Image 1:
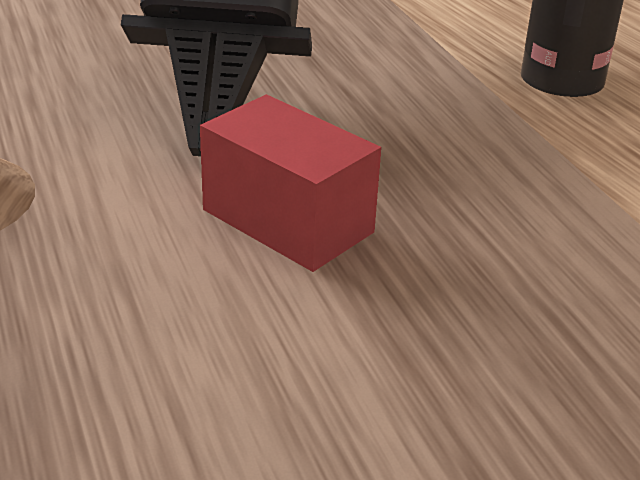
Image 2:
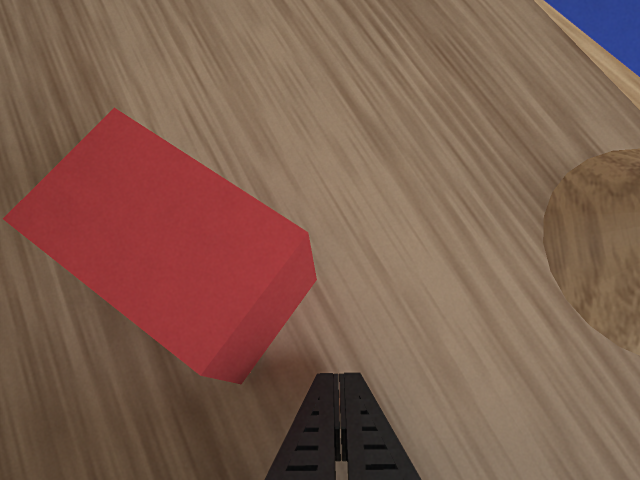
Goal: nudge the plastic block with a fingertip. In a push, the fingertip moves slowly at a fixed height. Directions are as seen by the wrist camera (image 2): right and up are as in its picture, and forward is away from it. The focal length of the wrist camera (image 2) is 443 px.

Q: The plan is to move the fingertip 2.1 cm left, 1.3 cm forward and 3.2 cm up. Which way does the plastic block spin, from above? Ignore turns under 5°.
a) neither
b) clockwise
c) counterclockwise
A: c
